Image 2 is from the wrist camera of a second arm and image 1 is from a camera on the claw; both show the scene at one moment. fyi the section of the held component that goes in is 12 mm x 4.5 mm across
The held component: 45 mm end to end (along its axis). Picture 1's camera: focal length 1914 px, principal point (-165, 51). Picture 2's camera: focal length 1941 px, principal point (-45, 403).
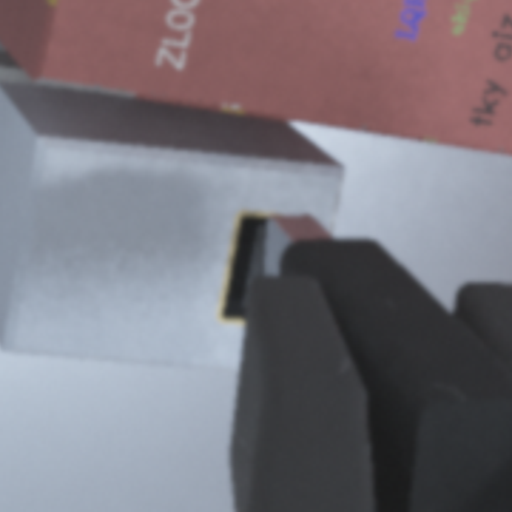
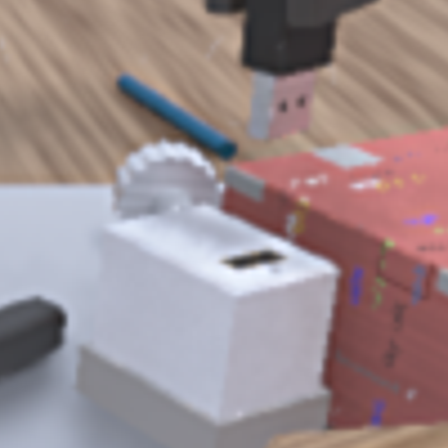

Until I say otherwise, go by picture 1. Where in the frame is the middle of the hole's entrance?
(250, 268)
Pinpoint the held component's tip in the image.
(285, 270)
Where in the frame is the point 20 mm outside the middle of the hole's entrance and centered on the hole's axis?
(316, 337)
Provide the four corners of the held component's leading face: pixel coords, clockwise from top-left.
(267, 213), (312, 213), (302, 327), (258, 327)
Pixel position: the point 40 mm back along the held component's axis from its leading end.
(443, 456)
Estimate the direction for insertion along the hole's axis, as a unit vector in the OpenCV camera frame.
[-0.12, -0.24, 0.96]
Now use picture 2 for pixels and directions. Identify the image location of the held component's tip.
(278, 132)
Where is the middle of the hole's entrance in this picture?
(253, 260)
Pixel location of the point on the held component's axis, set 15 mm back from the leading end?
(287, 48)
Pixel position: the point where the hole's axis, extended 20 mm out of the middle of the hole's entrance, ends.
(269, 152)
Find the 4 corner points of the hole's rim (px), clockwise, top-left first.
(219, 261), (269, 249), (287, 258), (237, 270)
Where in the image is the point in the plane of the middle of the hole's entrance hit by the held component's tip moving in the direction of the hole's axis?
(262, 243)
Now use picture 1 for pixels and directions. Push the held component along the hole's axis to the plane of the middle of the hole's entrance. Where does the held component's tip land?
(218, 203)
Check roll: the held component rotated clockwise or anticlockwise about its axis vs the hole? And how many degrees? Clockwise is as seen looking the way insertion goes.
Anticlockwise, 7 deg
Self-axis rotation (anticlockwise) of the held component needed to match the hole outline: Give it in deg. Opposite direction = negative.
-7
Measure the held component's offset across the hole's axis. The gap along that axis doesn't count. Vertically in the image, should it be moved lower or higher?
Lower
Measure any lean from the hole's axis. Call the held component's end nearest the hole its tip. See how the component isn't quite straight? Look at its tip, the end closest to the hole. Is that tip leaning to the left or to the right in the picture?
Right
